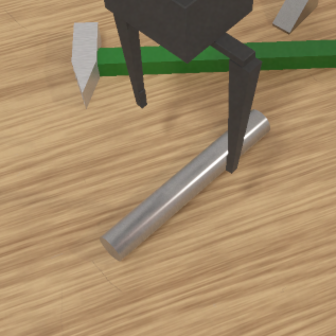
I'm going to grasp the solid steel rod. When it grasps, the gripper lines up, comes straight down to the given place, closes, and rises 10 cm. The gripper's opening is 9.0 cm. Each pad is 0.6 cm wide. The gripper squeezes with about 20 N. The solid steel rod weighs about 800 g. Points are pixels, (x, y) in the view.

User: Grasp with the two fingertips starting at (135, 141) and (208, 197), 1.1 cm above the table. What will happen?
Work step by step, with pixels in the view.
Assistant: Way in: clear.
The fingers overlap it by 1.6 cm from their tips.
Width at the pads: 2.6 cm
Once gripped, the pads press on it head-on.
Weight: about 800 g
Center of mass: (189, 181), 0.1 cm horizontally from the middle of where it's gripped
The pads can hold that.
Answer: It's held firmly, and lifts cleanly.
